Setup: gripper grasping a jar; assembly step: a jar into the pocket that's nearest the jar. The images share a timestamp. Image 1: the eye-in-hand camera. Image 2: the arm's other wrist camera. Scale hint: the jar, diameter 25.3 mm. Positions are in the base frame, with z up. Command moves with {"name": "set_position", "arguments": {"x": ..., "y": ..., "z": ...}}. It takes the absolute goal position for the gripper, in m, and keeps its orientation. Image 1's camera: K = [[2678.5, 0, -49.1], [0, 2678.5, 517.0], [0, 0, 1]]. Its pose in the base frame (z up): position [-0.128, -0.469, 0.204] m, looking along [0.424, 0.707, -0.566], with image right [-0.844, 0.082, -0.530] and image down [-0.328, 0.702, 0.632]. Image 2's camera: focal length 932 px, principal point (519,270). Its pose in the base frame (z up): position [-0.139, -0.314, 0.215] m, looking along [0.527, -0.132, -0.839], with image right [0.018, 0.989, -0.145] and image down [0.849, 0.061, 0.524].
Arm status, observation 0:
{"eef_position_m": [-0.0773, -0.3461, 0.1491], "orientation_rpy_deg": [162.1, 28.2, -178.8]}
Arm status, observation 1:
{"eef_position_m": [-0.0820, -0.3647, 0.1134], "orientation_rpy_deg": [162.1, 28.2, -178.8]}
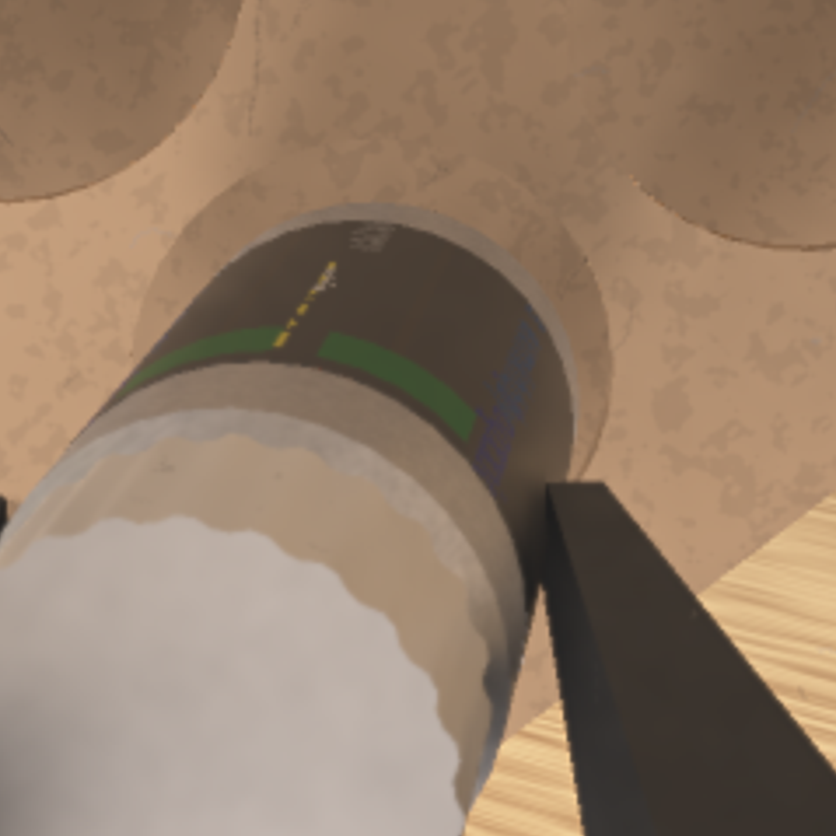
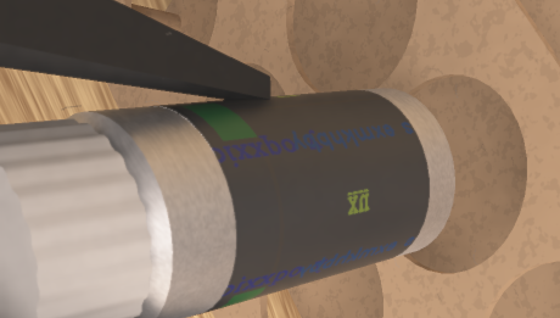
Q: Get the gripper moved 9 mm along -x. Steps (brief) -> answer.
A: Now at [-0.0820, -0.3647, 0.1134]
Move by [-0.0090, 0.0000, 0.0000]
x: -0.0820 - 0.0090 = -0.0910
y: -0.3647 + 0.0000 = -0.3647
z: 0.1134 + 0.0000 = 0.1134
Answer: {"name": "set_position", "arguments": {"x": -0.0910, "y": -0.3647, "z": 0.1134}}

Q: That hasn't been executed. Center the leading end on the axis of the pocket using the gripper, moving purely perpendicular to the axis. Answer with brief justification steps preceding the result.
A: Now at [-0.0820, -0.3647, 0.1134]
Move by [-0.0003, 0.0013, 0.0006]
x: -0.0820 - 0.0003 = -0.0823
y: -0.3647 + 0.0013 = -0.3634
z: 0.1134 + 0.0006 = 0.1140
Answer: {"name": "set_position", "arguments": {"x": -0.0823, "y": -0.3634, "z": 0.1140}}
